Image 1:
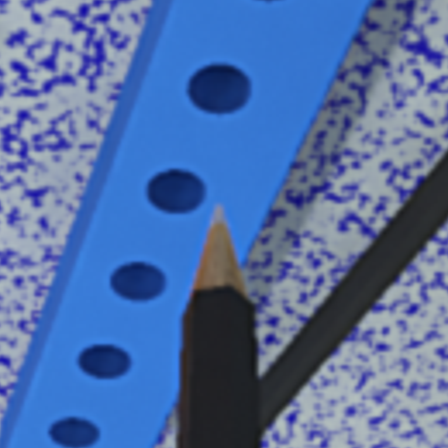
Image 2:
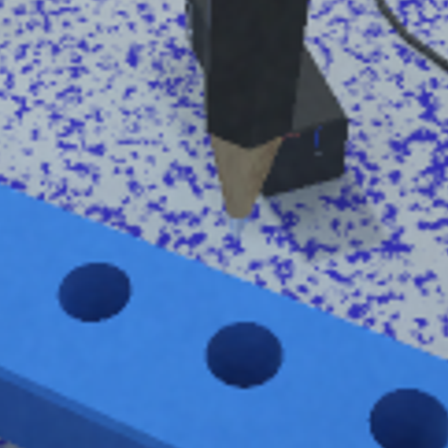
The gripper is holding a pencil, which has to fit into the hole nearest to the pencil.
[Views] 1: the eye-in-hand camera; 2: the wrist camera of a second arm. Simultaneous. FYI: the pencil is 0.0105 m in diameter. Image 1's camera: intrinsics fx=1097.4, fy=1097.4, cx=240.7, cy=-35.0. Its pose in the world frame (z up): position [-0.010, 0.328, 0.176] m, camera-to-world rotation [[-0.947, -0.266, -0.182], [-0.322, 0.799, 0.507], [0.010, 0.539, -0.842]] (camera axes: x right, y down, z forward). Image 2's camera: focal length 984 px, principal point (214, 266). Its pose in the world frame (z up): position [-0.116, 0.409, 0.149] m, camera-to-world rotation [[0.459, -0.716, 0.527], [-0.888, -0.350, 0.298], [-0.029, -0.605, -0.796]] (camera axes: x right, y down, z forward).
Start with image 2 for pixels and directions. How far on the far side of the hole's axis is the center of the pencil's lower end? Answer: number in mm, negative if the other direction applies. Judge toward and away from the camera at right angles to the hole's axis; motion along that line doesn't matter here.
+0.1
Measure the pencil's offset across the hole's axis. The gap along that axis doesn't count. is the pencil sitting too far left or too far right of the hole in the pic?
too far left
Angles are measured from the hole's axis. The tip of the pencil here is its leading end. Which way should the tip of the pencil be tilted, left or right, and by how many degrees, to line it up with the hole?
Right, 3.8 degrees
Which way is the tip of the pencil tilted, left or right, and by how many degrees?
Left, 3.8 degrees
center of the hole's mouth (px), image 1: (219, 89)
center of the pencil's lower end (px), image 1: (219, 206)
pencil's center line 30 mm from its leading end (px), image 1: (218, 361)
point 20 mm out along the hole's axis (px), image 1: (218, 168)
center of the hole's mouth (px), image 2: (244, 354)
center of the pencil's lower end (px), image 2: (236, 236)
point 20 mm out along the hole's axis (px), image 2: (243, 272)
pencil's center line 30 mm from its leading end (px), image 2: (252, 52)
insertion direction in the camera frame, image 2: [0.03, 0.60, 0.80]
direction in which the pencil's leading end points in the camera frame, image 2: [-0.04, 0.59, 0.81]
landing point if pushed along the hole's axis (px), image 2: (238, 353)
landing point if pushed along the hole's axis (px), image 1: (220, 93)
